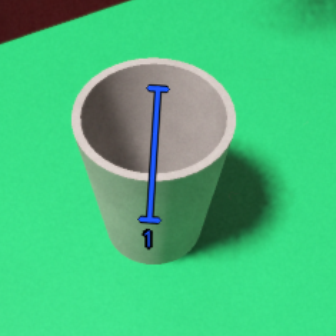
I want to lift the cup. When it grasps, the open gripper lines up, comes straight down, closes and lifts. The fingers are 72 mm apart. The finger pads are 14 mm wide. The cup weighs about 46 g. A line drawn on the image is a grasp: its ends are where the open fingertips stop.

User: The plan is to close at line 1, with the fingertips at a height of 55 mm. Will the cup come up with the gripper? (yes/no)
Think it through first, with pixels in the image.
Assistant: Open fingertips: (149, 219) and (158, 88)
Way in: clear.
The fingers overlap it by 22 mm from their tips.
Width at the pads: 64 mm
Once gripped, the pads press on it about 5° from head-on.
Weight: about 46 g
Center of mass: (153, 178), 1 mm horizontally from the middle of where it's gripped
The pads can hold that.
Answer: yes
